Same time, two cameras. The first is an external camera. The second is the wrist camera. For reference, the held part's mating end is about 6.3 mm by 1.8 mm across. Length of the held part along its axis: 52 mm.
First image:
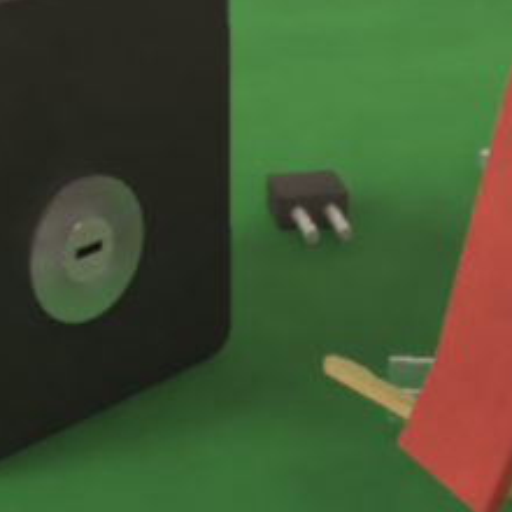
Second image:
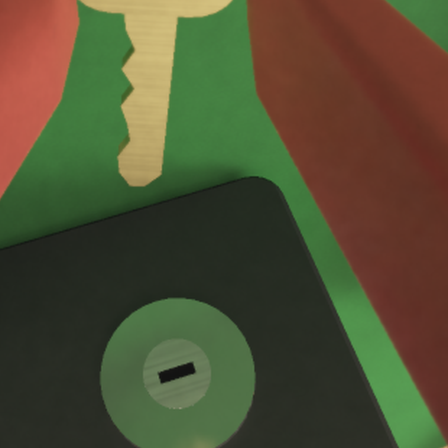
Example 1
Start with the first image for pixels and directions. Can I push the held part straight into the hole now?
No. Swing the held part's rear end 5 degrees toward the top of the picture and 8 degrees further from the camera, pivoting on its tip. Twist it 17 degrees anticlockwise, as seen from its rear end. Shift the held part 2.5 mm toward the top of the picture and 1.8 mm nearer to the camera. Then push it straight in.
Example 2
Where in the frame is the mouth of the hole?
[88, 249]
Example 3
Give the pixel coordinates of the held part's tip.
[328, 360]
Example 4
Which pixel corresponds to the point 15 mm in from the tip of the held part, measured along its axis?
[390, 394]
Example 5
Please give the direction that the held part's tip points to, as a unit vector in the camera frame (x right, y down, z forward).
[-0.61, -0.31, 0.73]
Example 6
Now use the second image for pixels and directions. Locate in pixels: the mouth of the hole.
[176, 372]
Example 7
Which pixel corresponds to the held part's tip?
[137, 180]
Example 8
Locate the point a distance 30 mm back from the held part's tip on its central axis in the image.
[148, 27]
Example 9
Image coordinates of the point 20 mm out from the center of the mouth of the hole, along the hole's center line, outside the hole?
[167, 322]
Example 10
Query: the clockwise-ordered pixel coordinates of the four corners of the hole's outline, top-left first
[157, 372], [192, 361], [196, 373], [160, 384]
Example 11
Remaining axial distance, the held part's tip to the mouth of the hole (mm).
57.4 mm
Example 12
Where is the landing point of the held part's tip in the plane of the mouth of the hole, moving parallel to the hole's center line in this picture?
[171, 356]
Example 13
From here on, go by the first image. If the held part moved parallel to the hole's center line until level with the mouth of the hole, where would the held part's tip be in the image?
[90, 265]
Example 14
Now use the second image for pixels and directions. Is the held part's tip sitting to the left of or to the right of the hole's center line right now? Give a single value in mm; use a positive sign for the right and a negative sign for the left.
-0.4
